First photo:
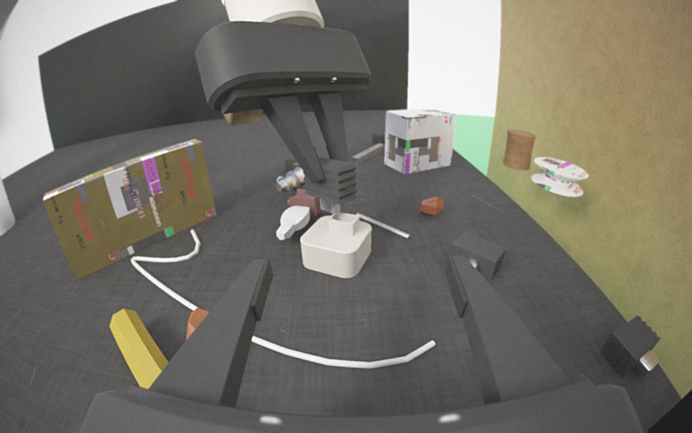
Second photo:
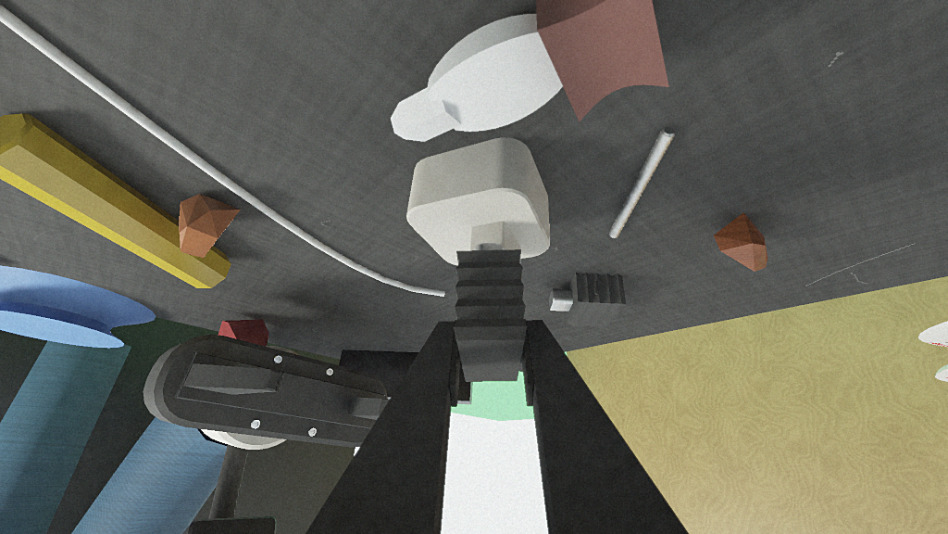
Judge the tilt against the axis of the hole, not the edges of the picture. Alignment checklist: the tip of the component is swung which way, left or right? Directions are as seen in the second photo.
left
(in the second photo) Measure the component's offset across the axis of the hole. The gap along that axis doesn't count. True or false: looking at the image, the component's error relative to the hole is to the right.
False
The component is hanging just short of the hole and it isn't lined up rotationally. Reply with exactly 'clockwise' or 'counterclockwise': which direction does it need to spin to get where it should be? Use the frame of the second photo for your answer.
counterclockwise
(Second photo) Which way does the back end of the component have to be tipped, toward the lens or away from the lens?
Away from the lens
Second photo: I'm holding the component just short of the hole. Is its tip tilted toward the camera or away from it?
Away from the camera.
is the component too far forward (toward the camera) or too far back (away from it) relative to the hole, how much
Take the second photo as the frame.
too far forward, 11.4 mm
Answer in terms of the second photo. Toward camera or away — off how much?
11.4 mm toward the camera.
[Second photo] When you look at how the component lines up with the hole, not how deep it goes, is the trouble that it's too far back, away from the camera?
No
